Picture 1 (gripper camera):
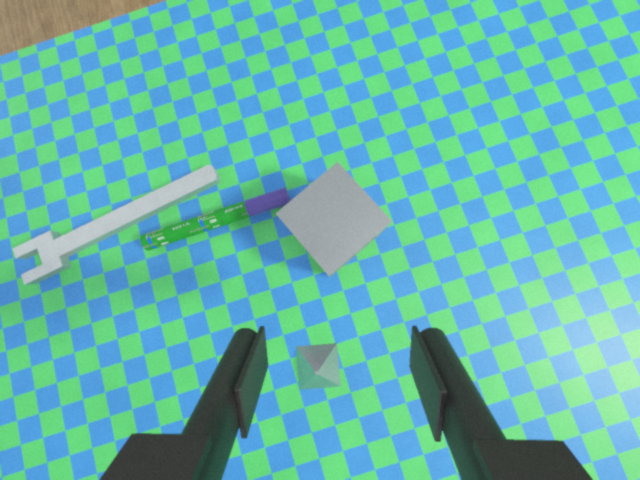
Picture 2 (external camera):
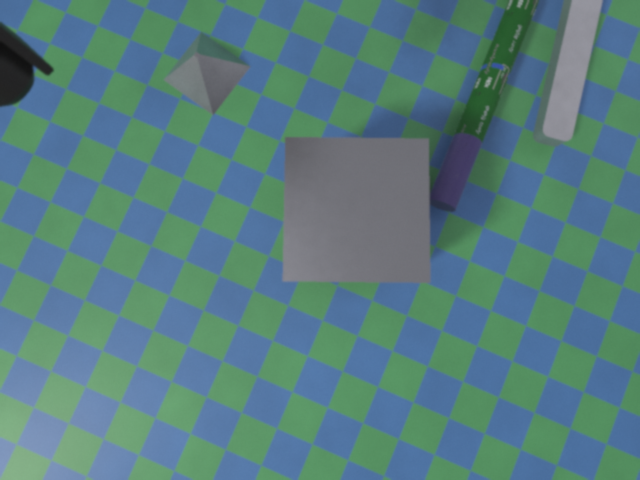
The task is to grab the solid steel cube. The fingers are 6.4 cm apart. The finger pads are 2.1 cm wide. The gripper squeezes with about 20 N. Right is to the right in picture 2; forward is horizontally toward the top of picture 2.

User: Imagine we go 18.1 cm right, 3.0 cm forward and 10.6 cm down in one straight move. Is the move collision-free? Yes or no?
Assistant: Yes
